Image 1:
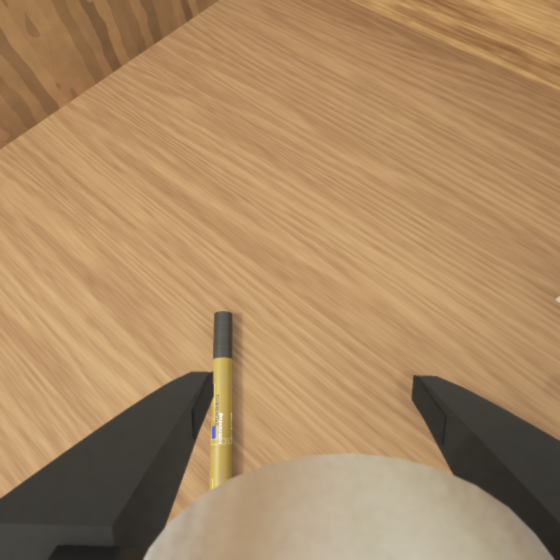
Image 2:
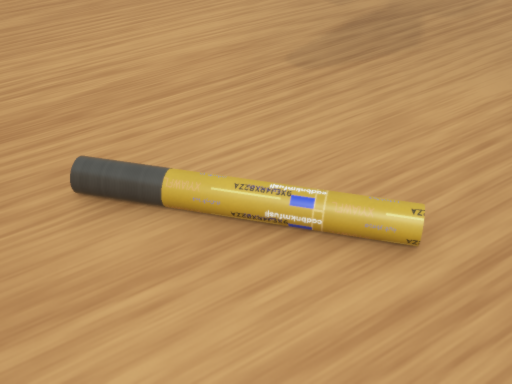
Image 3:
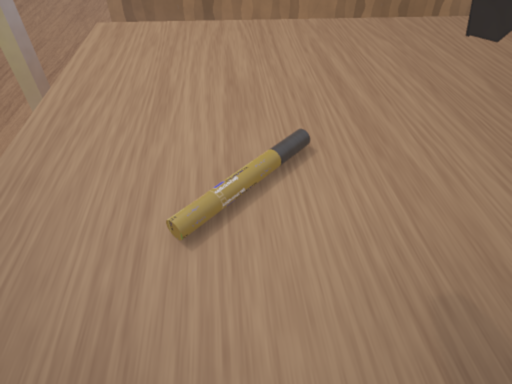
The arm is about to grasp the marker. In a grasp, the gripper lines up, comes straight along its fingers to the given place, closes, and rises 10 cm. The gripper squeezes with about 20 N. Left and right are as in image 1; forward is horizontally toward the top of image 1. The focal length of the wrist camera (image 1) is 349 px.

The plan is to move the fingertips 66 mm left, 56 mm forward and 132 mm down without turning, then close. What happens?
It's held firmly, and lifts cleanly.
